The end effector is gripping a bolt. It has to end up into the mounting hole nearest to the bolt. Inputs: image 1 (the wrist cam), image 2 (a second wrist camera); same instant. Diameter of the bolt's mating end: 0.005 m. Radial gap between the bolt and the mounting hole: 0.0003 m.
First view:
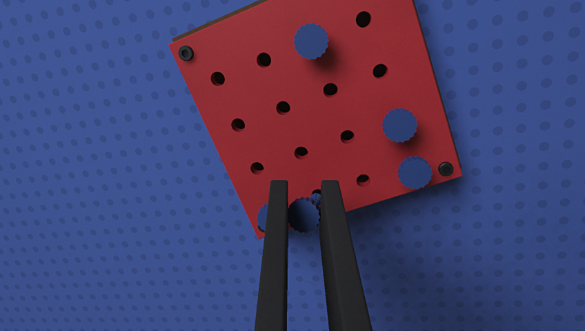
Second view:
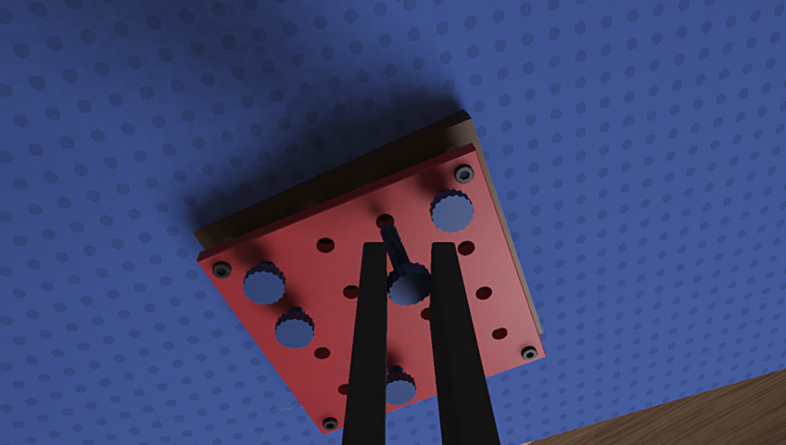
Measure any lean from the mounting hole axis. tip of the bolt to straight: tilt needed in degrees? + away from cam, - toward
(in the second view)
+10°

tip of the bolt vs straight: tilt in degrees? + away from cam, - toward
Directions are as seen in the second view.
-10°

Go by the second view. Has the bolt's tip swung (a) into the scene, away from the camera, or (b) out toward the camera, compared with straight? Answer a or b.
b

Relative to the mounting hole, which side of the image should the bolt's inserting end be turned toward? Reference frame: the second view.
Right
